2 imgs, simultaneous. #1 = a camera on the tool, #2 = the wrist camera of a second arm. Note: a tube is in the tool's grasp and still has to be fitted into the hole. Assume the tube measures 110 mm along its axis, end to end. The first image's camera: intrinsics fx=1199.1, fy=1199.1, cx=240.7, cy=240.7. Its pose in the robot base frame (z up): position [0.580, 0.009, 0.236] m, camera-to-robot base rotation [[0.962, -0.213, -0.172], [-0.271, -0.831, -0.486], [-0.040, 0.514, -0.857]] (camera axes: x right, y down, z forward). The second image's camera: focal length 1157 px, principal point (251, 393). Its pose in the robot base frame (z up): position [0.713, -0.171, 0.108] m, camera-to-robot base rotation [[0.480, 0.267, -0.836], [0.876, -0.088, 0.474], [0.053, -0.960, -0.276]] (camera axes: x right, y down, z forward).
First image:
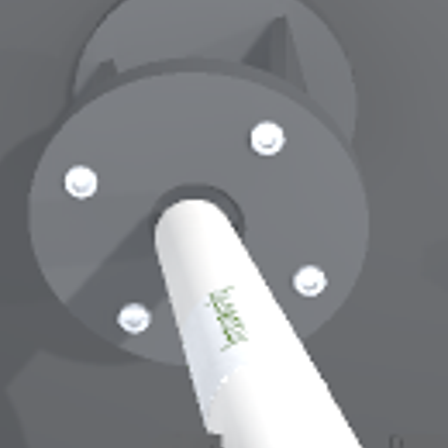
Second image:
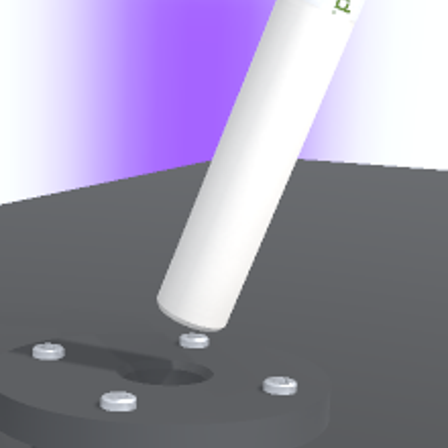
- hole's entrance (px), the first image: (197, 226)
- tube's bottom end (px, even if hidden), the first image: (192, 236)
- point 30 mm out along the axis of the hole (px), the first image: (182, 325)
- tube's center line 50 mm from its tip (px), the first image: (230, 324)
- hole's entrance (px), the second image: (164, 372)
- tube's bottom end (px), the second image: (189, 315)
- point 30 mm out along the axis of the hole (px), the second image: (170, 198)
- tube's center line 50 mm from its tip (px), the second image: (306, 35)
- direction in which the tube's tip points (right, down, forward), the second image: [-0.38, 0.86, 0.35]
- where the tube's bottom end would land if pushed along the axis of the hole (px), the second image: (187, 372)
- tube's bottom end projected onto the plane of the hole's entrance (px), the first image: (197, 206)
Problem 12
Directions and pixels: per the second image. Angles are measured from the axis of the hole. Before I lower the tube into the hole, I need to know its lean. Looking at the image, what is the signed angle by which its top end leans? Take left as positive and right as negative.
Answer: -19°
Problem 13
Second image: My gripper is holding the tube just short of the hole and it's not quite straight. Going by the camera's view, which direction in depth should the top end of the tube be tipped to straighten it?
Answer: Away from the camera
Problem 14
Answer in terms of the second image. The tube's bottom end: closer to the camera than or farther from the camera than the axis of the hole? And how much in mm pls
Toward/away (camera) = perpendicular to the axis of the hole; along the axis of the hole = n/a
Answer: farther, 0.6 mm
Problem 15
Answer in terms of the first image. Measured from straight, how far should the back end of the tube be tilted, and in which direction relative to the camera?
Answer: 19°, away from the camera
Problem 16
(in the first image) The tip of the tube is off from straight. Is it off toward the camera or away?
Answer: away
